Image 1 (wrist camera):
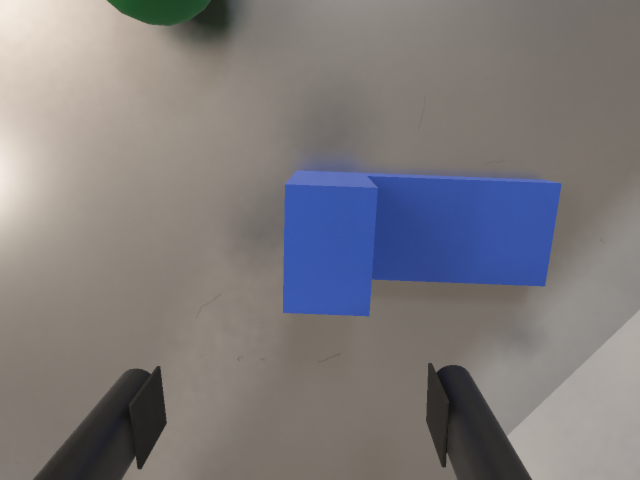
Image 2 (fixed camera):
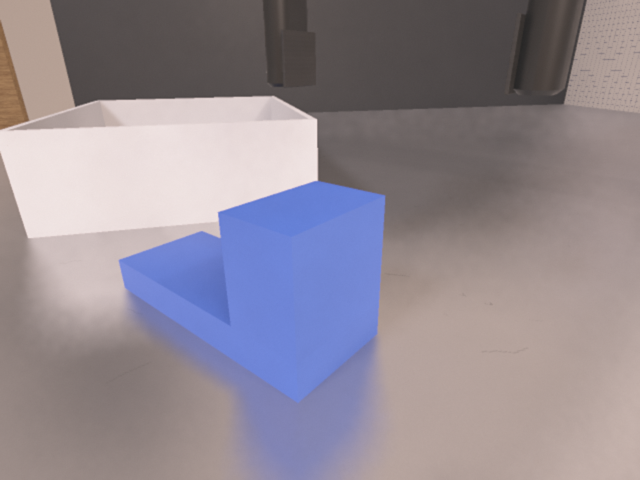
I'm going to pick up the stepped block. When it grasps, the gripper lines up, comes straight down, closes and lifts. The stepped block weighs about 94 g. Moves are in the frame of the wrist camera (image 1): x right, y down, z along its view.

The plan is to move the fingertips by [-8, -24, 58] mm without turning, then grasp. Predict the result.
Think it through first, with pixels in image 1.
Open fingertips: [194, 283] and [371, 281]
Their height above the table: 20 mm
Way in: clear.
The fingers overlap it by 32 mm from their tips.
Width at the pads: 28 mm
Once gripped, the pads press on it about 5° from head-on.
Weight: about 94 g
Center of mass: [383, 232], 29 mm horizontally from the middle of where it's gripped
The pads can hold that.
Answer: It's held firmly, and lifts cleanly.

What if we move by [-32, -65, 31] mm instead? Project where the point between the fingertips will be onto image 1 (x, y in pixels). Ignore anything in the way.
[203, 168]

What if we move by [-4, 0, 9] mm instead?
[283, 382]
